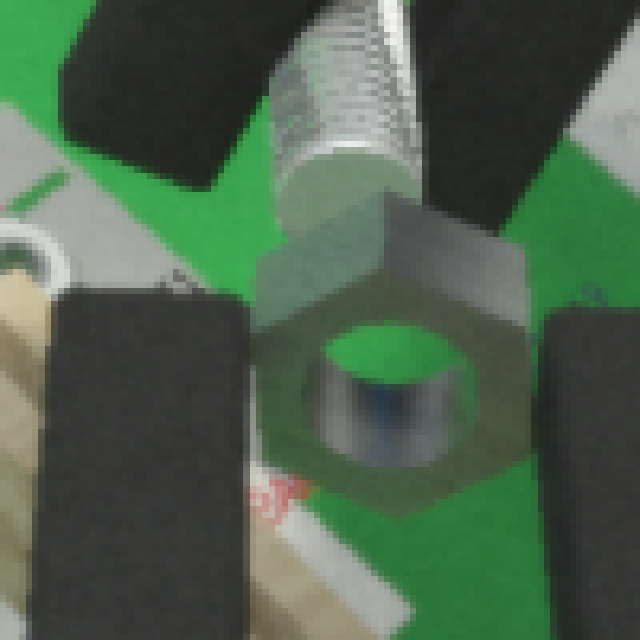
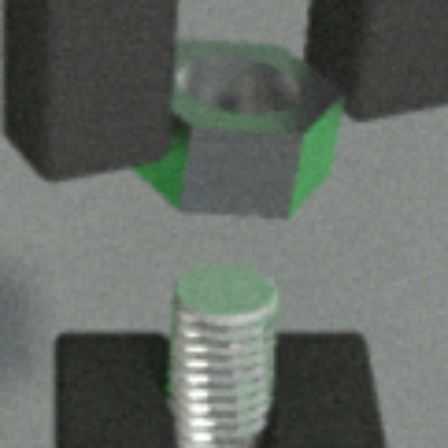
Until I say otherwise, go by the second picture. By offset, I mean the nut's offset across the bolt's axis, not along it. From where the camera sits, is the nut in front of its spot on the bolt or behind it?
in front
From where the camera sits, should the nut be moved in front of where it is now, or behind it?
behind
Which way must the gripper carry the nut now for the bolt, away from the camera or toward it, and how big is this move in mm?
Away from the camera, 2 mm.
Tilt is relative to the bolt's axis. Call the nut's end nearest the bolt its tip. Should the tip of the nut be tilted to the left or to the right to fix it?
The tip should be tilted to the right.
